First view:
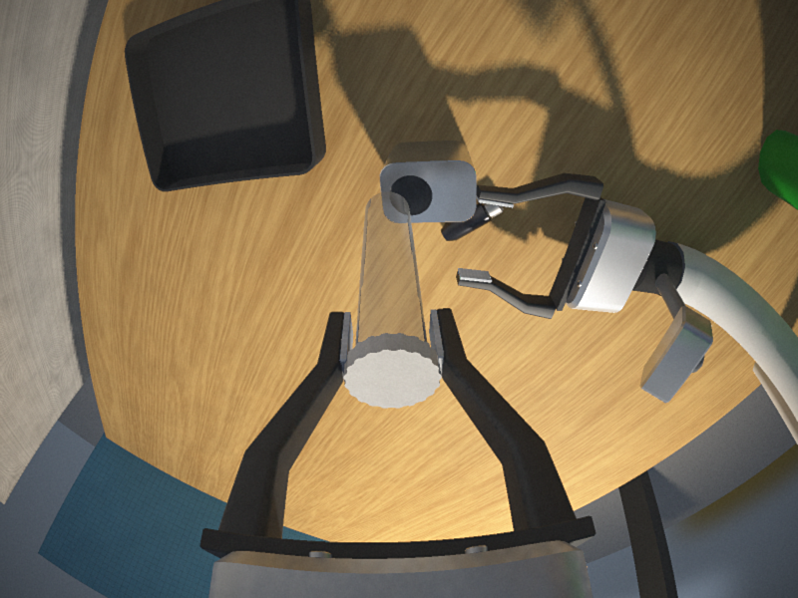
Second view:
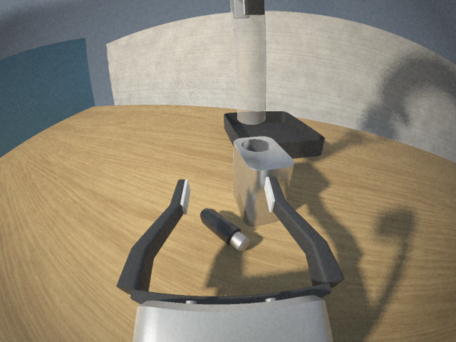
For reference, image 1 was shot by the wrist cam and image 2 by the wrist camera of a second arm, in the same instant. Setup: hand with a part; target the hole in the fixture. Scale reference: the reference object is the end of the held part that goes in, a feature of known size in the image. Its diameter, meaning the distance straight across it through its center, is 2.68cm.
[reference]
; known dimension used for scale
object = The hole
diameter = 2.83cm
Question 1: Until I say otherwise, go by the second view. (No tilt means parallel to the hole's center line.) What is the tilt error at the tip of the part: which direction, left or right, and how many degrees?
Right, 2°

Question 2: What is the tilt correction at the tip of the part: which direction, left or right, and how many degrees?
Left, 2°

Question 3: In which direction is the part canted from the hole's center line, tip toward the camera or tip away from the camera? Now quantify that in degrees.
Away, 9°

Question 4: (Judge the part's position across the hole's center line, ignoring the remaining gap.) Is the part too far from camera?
Yes

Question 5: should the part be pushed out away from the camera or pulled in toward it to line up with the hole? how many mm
pulled in toward the camera, 11.5 mm

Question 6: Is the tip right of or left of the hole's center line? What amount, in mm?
Left, 5.9 mm

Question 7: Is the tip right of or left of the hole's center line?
Left
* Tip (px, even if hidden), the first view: (387, 211)
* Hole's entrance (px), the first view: (410, 195)
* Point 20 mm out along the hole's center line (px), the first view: (408, 206)
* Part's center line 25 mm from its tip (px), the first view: (387, 231)
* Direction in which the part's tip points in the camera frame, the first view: [-0.02, -0.64, 0.77]
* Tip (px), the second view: (251, 119)
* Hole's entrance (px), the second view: (256, 145)
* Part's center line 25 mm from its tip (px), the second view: (251, 94)
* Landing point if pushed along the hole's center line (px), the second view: (250, 139)
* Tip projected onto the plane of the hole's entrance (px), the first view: (391, 198)
